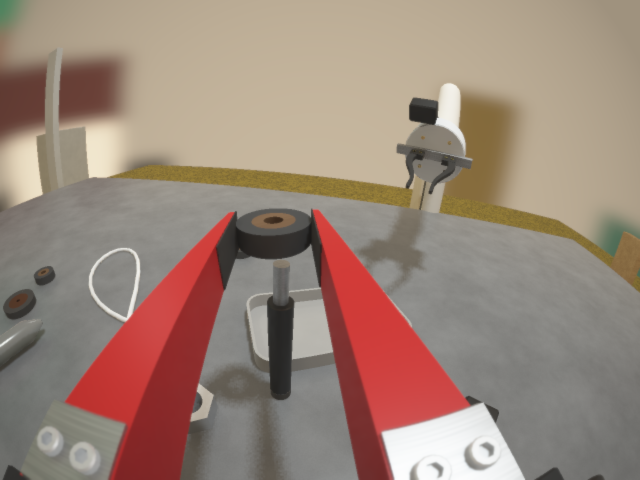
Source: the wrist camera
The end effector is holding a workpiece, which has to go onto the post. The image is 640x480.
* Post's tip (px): (281, 263)
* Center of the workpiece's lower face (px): (274, 242)
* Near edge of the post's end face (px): (281, 268)
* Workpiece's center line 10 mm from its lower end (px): (273, 222)
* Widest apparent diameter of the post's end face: 17 px
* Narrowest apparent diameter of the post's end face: 8 px
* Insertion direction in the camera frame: [-0.08, 0.92, 0.39]
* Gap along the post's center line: 1.20 cm

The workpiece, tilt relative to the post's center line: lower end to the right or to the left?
Right

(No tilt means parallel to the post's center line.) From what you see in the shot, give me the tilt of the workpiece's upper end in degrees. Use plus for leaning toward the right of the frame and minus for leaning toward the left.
-4°

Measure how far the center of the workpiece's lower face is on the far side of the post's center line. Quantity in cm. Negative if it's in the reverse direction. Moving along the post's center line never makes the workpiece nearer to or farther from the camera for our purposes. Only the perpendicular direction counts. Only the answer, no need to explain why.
-0.09
